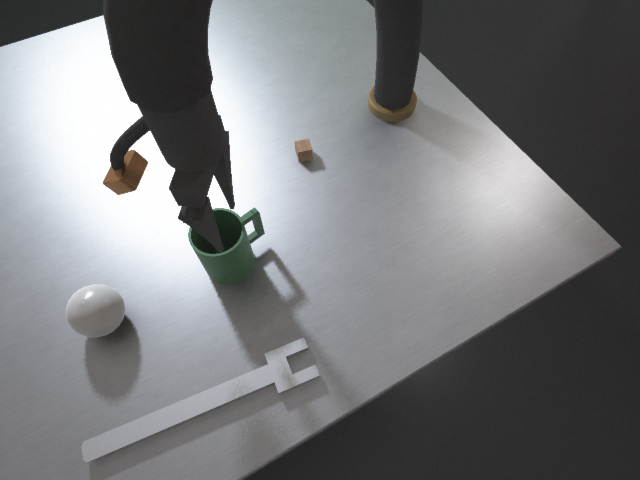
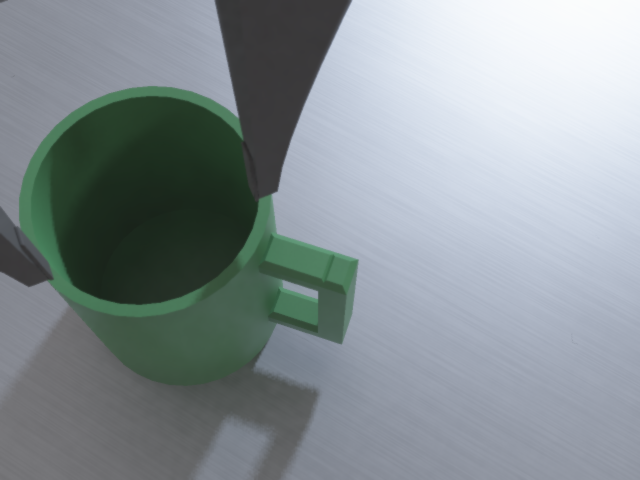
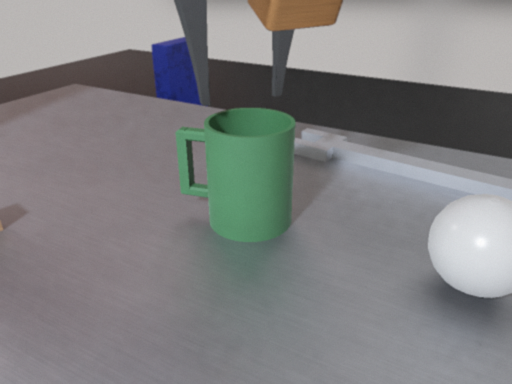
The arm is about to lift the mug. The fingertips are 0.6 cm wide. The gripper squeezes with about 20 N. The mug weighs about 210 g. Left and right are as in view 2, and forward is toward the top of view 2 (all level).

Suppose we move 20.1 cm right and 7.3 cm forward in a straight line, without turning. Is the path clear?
Yes
